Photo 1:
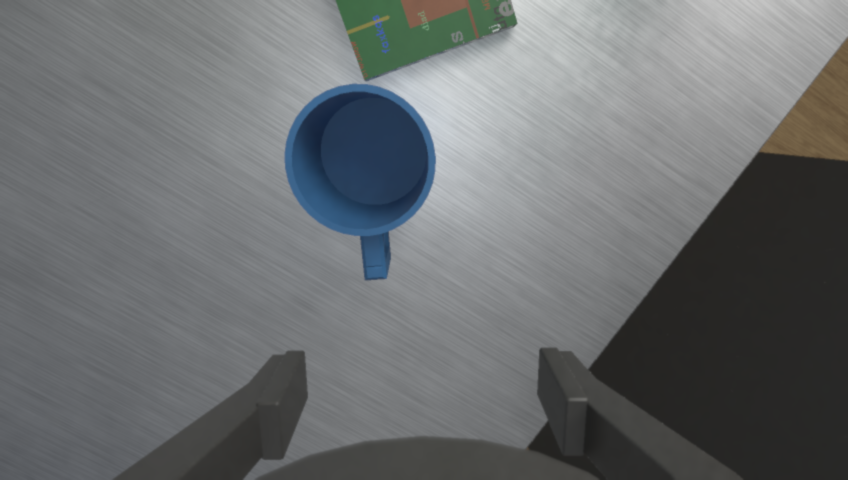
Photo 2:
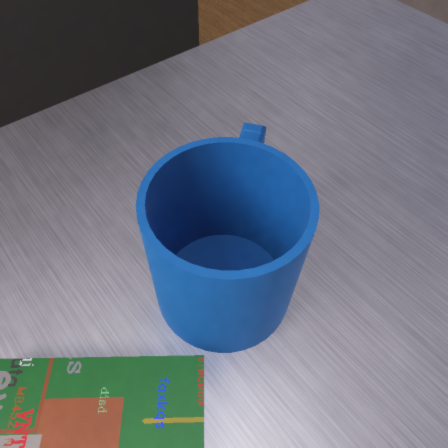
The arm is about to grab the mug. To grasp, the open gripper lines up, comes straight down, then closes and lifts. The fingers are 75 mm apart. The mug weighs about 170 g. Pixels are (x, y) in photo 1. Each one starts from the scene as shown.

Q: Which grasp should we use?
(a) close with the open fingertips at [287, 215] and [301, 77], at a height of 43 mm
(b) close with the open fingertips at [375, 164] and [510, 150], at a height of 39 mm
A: (b)

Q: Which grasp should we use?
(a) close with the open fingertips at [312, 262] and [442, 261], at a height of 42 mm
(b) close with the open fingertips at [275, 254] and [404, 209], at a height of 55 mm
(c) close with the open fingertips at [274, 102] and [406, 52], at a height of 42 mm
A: (a)

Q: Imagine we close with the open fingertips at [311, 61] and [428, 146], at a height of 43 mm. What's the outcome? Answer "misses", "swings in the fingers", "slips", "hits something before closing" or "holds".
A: hits something before closing
